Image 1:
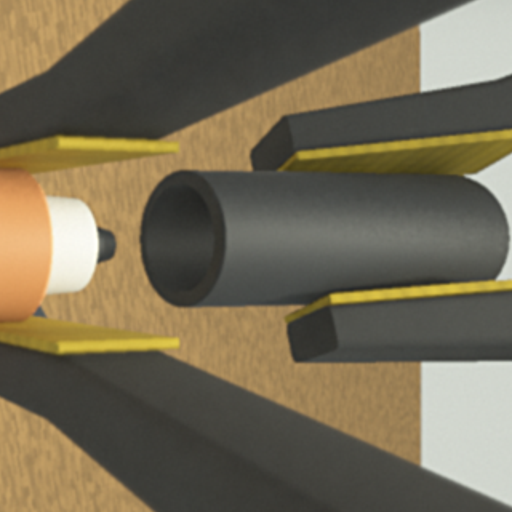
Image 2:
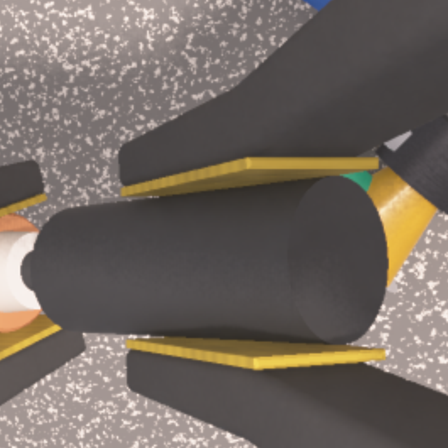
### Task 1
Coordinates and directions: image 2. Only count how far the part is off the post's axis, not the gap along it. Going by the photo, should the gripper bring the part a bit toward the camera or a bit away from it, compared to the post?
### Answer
A bit away from the camera, 3.1 mm.
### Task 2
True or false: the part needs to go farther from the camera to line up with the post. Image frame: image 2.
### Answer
True
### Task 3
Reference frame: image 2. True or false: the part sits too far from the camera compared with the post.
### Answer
False
